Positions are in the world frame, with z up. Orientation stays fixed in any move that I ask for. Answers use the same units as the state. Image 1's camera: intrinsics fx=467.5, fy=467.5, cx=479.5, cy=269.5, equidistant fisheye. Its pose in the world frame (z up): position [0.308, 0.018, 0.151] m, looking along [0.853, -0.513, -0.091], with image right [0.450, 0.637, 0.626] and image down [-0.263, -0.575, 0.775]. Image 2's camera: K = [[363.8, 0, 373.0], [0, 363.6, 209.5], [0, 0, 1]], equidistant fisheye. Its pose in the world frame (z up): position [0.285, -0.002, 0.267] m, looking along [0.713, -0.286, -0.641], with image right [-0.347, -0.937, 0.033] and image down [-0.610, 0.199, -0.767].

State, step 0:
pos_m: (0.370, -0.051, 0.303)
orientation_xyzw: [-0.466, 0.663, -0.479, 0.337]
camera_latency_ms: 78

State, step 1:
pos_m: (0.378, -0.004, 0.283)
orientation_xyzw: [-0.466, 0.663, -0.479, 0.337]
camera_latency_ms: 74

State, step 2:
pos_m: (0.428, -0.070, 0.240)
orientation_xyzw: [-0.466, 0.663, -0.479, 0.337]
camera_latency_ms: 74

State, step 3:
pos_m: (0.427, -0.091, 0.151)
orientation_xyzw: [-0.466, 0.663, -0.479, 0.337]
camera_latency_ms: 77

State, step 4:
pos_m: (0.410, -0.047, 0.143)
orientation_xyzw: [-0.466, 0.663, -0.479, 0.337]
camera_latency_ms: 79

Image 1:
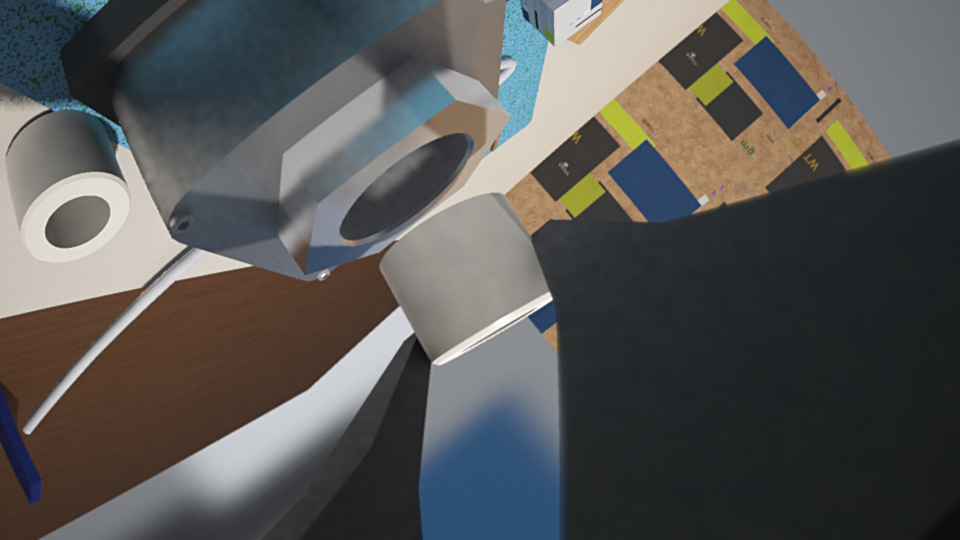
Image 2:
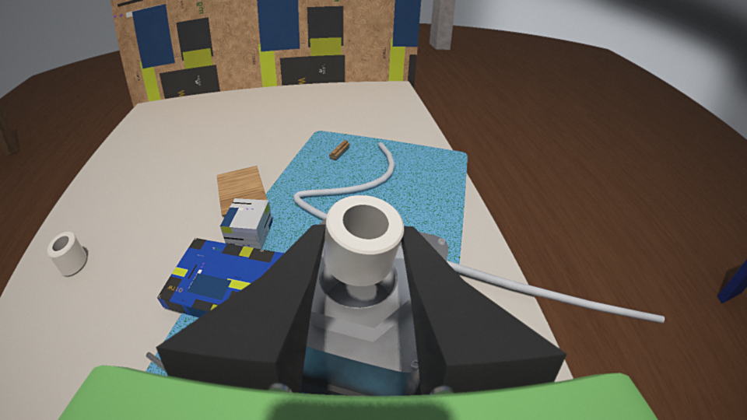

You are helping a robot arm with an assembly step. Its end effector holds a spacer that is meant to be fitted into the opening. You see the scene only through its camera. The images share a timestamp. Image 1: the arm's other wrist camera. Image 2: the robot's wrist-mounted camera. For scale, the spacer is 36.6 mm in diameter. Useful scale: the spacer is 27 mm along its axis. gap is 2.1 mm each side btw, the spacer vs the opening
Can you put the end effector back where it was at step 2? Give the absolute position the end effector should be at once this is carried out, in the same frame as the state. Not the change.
(0.428, -0.070, 0.240)

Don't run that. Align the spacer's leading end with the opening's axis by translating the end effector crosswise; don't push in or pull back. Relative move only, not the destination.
(-0.001, 0.000, 0.000)

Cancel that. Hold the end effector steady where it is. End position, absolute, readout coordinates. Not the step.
(0.410, -0.047, 0.143)
